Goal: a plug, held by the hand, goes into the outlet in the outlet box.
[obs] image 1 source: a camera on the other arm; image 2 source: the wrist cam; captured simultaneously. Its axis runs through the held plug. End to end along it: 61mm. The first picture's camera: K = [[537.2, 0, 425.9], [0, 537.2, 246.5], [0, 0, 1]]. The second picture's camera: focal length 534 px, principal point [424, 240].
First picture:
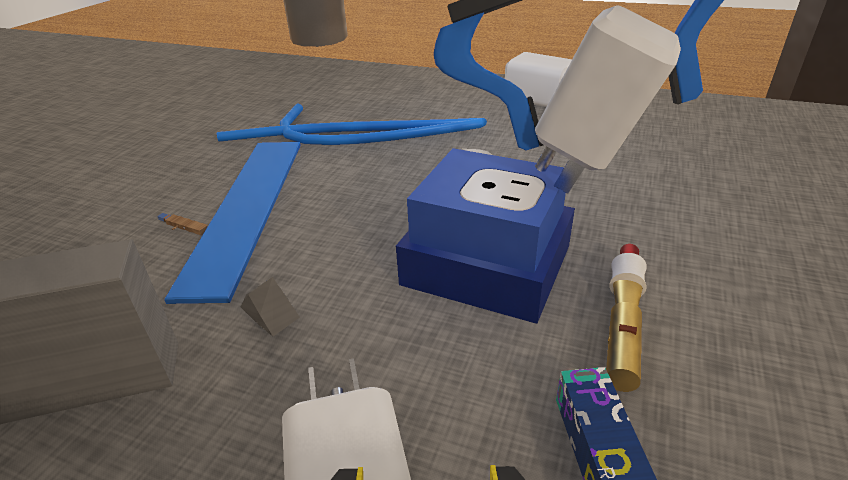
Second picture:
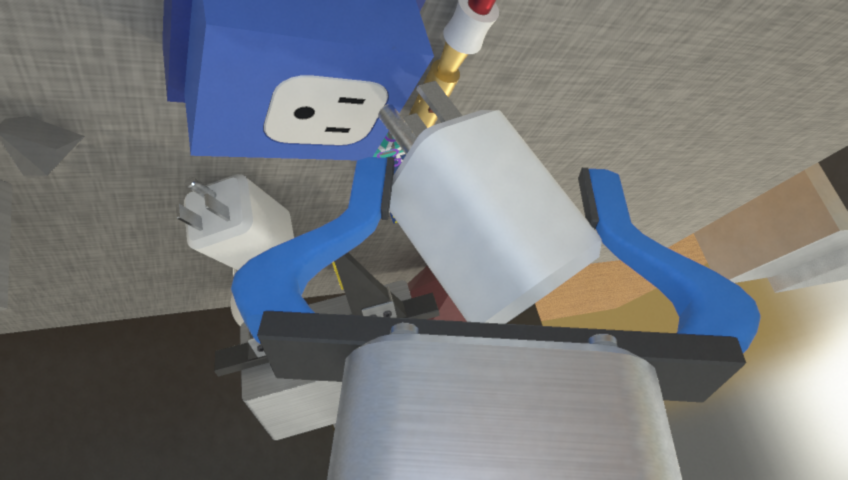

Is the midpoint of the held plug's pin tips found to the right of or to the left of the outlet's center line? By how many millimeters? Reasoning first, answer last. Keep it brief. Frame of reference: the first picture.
Tip at [553, 176], outlet at [502, 188]
Gap along the axis ≈ 3.4 mm
Pushed straight in, it lands at [552, 183]
Its miss has a component of 48.7 px right
Scale that way ≈ 2.56 px/mm
Offset = 48.7 / 2.56 = 19.0 mm
Answer: 19.0 mm right
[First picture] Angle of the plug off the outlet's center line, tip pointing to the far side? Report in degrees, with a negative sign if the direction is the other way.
2
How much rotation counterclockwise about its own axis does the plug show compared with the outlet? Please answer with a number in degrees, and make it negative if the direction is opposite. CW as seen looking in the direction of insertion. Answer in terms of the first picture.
-1
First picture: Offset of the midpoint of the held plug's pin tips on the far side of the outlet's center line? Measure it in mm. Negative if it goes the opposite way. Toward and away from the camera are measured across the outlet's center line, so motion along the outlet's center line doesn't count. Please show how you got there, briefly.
The first picture: tip at [553, 176], outlet at [502, 188]
The second picture: tip at [401, 104], outlet at [326, 114]
Let g be the gap along the axis, d the offset away from the first picture's camera, and s the offset to the right in the first picture
s ≈ 19.0 mm
In the first picture it looks 5.5 mm out along the axis: 0.86 g + 0.5 d - 0.03 s = 5.5
In the second picture it looks 1.0 mm out along the axis: 0.81 g - 0.58 d + 0.1 s = 1.0
Solving: g = 3.4 mm, d = 6.3 mm
Answer: 6.3
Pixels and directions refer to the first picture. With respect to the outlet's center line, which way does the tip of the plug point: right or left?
Left
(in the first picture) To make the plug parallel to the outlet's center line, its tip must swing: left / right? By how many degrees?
21° right
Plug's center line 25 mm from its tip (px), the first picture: [585, 122]
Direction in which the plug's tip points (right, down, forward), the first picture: [-0.32, 0.69, 0.65]
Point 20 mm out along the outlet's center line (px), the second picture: [340, 179]
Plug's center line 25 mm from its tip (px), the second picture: [456, 178]
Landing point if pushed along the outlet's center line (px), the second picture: [398, 94]
